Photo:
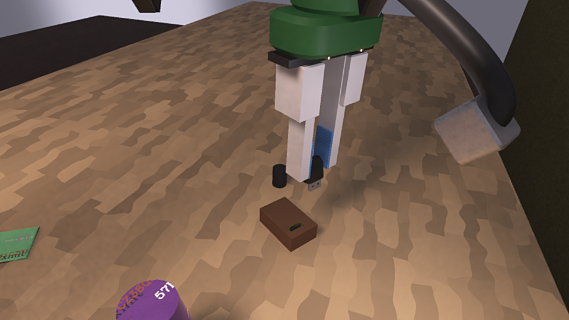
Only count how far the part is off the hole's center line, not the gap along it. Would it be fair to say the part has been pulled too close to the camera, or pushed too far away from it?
pushed
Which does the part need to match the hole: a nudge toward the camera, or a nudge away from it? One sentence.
It needs a nudge toward the camera.
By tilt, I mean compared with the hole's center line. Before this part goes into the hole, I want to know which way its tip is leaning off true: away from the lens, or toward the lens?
Toward the lens
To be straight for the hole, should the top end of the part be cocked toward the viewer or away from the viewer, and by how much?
Toward the viewer, 9.2°
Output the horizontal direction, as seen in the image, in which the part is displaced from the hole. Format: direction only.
right
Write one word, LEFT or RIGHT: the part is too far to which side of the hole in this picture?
RIGHT
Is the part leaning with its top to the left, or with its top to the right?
Top to the left
